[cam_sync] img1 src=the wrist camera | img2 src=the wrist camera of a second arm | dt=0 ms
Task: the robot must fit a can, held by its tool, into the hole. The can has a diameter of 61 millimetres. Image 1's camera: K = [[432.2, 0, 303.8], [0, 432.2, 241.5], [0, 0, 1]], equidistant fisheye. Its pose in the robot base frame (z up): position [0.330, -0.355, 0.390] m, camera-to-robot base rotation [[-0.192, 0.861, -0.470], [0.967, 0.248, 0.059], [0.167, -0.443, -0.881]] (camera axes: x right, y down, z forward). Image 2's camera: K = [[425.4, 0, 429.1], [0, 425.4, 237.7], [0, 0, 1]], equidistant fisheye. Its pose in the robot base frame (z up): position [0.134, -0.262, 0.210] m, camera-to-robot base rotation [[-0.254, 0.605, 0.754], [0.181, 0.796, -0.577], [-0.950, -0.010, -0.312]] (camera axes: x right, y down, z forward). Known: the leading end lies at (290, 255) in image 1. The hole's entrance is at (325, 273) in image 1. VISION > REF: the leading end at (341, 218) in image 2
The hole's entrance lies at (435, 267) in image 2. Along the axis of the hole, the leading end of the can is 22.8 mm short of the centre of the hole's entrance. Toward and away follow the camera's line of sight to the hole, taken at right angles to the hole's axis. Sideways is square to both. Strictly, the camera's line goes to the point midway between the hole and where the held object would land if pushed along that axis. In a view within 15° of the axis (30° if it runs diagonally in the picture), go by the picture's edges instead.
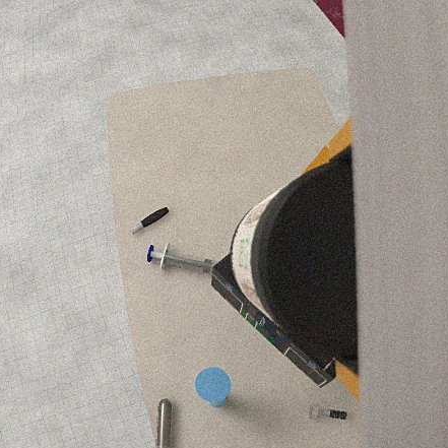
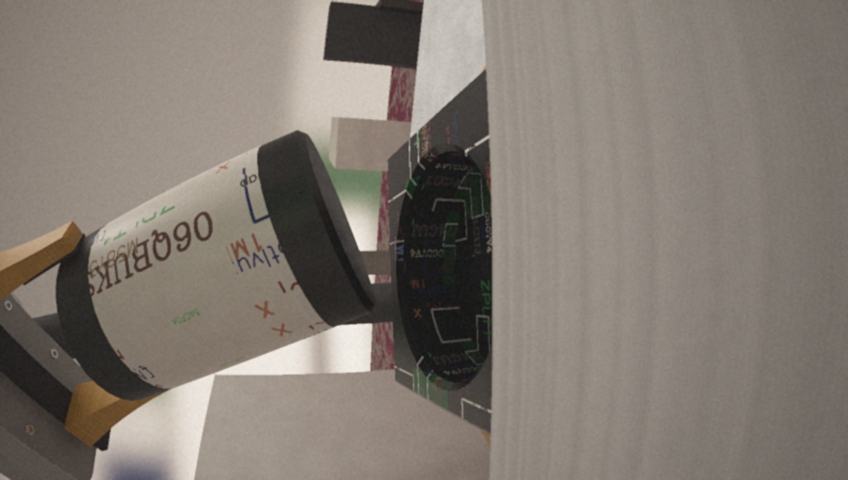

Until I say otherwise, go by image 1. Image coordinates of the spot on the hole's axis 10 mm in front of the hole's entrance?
(330, 265)
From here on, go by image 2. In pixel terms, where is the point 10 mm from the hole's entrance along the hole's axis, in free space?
(401, 267)
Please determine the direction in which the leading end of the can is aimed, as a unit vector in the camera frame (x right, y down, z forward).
[0.92, -0.38, 0.10]
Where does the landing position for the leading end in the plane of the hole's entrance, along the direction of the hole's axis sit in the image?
(409, 220)
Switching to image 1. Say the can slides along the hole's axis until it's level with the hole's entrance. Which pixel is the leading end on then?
(281, 274)
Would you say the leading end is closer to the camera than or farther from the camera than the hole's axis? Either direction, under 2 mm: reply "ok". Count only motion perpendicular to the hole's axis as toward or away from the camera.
closer
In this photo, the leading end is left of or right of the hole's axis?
left
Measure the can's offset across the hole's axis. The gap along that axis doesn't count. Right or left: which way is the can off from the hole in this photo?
It's off to the left.
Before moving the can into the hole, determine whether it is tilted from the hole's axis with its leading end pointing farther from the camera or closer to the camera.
farther
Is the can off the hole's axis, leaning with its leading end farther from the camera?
yes
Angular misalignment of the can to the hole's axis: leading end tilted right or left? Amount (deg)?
15° left
